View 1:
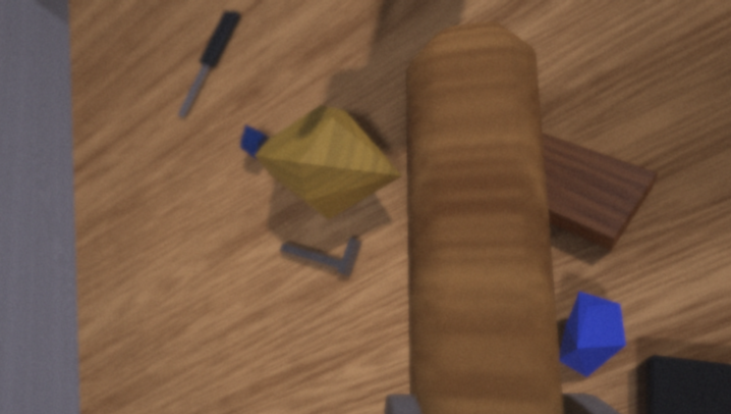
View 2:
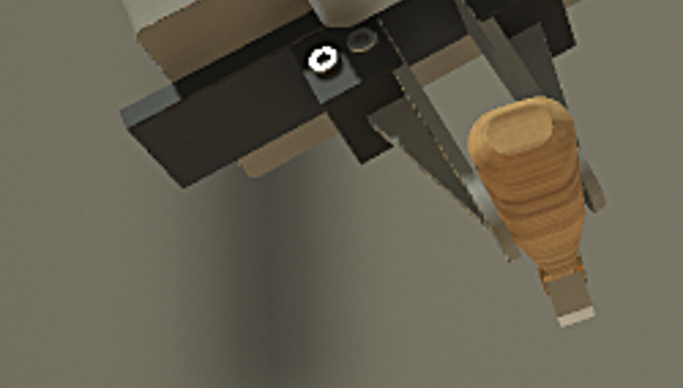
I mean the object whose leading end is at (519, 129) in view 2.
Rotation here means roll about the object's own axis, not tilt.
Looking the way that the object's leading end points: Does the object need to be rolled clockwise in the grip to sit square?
Yes

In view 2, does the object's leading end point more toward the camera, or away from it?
Toward

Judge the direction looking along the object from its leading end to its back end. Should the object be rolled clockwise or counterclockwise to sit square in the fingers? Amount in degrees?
Counterclockwise, 12.8°
